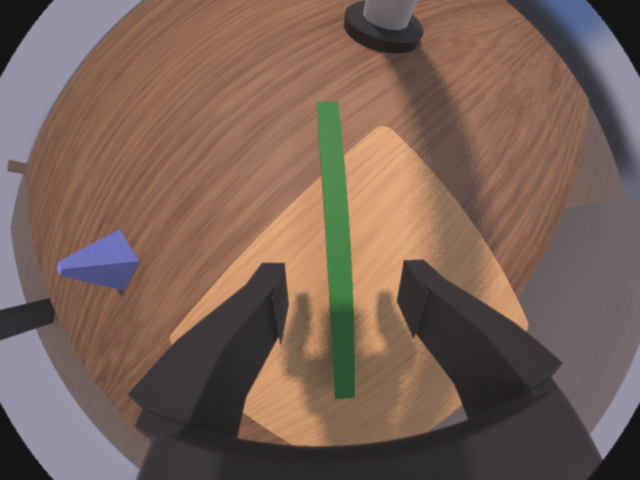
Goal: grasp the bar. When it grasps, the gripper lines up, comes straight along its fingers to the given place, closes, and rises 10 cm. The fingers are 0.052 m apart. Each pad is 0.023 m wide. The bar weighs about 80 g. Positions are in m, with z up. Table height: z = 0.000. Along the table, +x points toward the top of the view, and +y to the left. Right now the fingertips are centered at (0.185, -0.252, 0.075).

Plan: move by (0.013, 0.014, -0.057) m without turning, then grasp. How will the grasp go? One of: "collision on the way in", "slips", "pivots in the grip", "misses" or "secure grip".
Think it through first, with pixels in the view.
Open fingertips: (279, 248) and (353, 247)
Their height above the table: 0.018 m
Way in: clear.
The fingers overlap it by 0.008 m from their tips.
Width at the pads: 0.017 m
Once gripped, the pads press on it head-on.
Weight: about 80 g
Center of mass: (338, 257)
The pads can hold that.
Answer: secure grip
